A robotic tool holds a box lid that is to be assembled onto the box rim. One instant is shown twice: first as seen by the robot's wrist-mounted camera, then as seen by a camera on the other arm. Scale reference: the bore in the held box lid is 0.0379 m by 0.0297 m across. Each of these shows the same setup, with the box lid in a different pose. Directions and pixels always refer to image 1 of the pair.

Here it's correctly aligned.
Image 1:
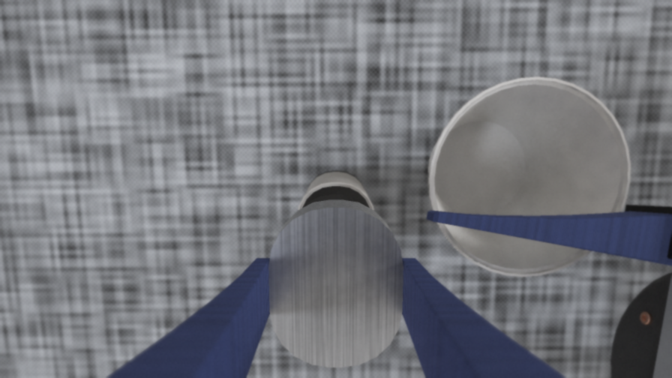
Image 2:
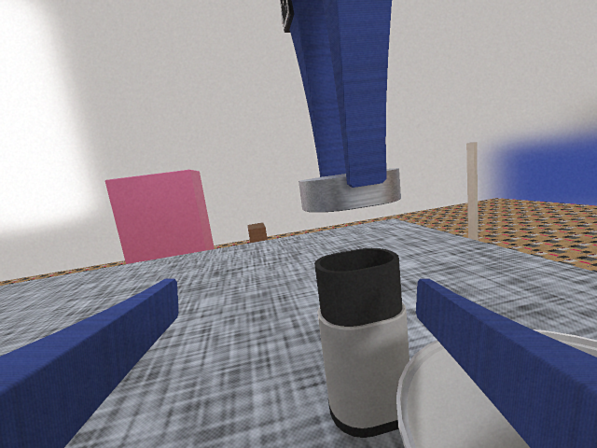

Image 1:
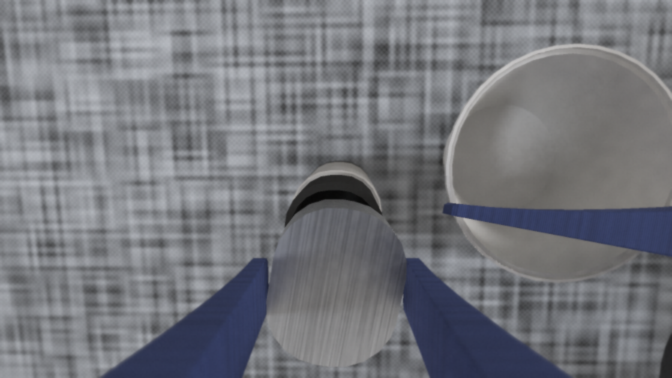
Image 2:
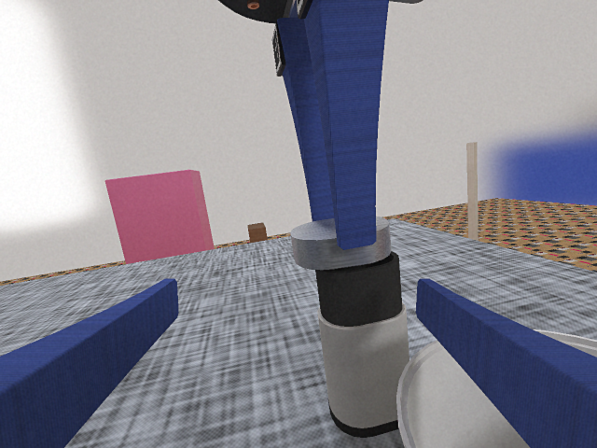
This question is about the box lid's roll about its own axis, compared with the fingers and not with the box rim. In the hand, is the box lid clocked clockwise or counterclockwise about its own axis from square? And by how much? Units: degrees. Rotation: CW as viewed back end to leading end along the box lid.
10.1° clockwise
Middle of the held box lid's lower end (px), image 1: (335, 272)
